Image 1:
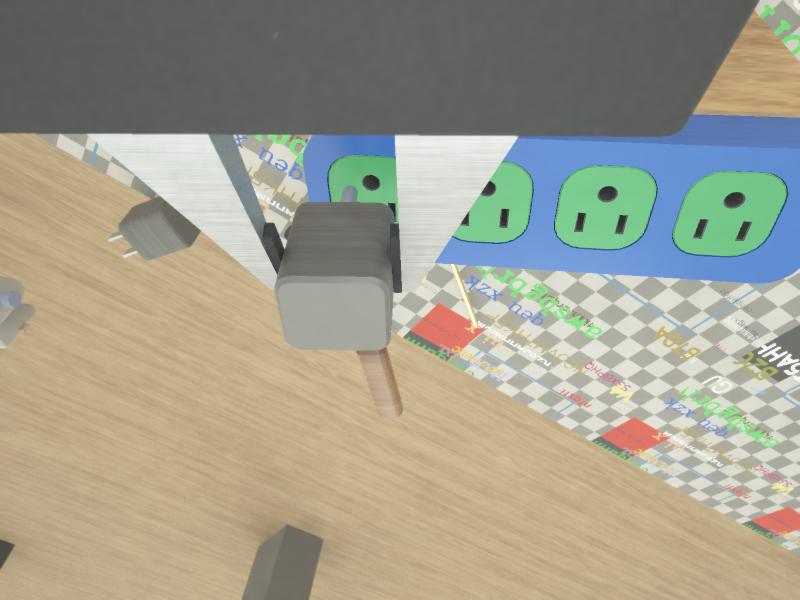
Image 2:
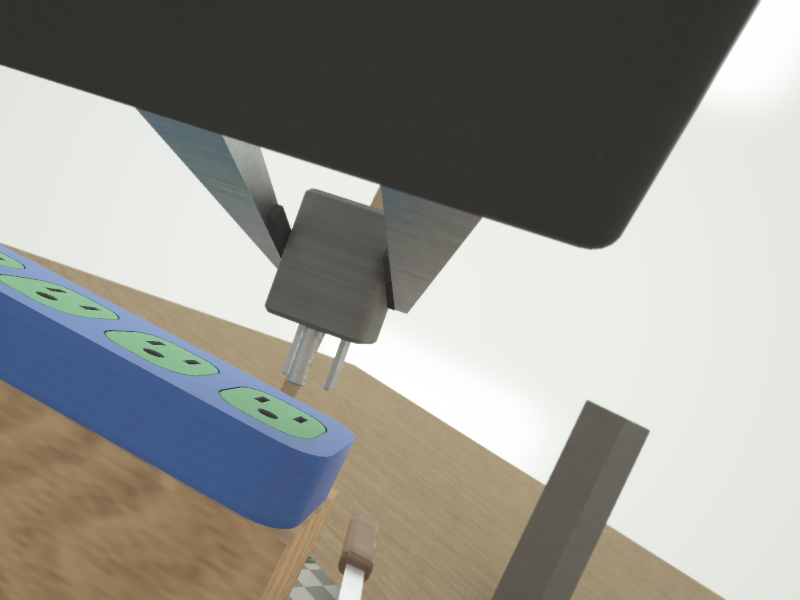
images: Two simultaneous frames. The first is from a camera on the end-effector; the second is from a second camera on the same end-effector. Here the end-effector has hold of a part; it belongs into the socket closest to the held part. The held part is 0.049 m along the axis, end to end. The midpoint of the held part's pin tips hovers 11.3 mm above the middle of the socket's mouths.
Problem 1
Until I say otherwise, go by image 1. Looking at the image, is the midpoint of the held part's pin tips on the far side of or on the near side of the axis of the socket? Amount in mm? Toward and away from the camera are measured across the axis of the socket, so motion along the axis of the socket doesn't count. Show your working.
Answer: Image 1: leading end at (351, 207), socket at (372, 198)
Image 2: leading end at (302, 382), socket at (275, 411)
Let g be the gap along the axis, d the offset away from image 1's camera, and s the offset to the right in image 1
s ≈ -5.3 mm
In image 1 it looks 4.7 mm out along the axis: 0.58 g + 0.82 d + 0.02 s = 4.7
In image 2 it looks 9.9 mm out along the axis: 0.97 g + 0.19 d + 0.14 s = 9.9
Solving: g = 11.4 mm, d = -2.2 mm
Answer: 2.2 mm to the near side

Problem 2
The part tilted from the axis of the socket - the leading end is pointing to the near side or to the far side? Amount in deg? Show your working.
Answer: Leading end at (351, 207)
30 mm back along its center line: (342, 269)
If it were straight, that would be at (330, 269)
The difference has a component of 3.5 px to the near side
At about 2.69 px/mm, that's 3.5 / 2.69 = 1.3 mm
Its rear end leans asin(1.3 / 30) = 2° that way, so its leading end points to the far side
Answer: 2 degrees to the far side

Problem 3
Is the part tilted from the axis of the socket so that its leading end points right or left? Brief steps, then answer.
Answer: Leading end at (351, 207)
30 mm back along its center line: (342, 269)
If it were straight, that would be at (330, 269)
The difference has a component of 11.3 px right
At about 3.68 px/mm, that's 11.3 / 3.68 = 3.1 mm
Its rear end leans asin(3.1 / 30) = 6° that way, so its leading end points left
Answer: left

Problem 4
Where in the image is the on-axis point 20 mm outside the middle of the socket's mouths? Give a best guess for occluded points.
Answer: (361, 234)

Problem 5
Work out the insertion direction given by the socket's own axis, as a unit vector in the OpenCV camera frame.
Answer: [0.13, -0.68, 0.72]

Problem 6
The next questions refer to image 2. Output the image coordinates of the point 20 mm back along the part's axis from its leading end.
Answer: (327, 312)

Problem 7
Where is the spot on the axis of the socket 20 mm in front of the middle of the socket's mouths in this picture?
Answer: (306, 346)

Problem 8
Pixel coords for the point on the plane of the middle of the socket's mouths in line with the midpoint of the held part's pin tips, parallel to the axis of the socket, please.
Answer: (284, 420)

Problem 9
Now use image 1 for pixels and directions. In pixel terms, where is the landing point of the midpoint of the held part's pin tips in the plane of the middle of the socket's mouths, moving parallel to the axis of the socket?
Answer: (358, 187)
